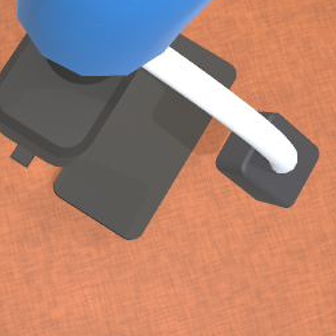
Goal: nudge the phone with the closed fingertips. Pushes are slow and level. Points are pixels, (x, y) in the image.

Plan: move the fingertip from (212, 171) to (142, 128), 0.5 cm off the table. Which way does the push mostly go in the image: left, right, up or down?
left

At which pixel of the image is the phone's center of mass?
(145, 130)

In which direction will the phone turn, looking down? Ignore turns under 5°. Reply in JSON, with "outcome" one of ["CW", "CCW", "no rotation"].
{"outcome": "no rotation"}
